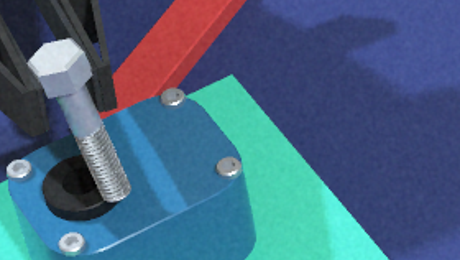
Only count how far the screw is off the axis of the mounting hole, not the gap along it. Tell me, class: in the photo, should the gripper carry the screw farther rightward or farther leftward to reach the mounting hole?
It should carry it farther leftward.
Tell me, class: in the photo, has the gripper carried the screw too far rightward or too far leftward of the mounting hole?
It has carried it too far rightward.
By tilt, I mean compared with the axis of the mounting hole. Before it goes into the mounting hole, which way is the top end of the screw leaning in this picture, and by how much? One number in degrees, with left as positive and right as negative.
7.4°
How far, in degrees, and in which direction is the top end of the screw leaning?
7.4° to the left
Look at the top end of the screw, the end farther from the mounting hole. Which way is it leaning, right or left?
Left
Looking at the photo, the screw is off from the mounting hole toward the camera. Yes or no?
Yes
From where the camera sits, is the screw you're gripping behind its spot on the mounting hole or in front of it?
In front
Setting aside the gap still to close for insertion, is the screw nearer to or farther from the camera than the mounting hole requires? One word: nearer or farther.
nearer
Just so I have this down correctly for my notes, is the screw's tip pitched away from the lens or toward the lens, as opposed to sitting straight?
Toward
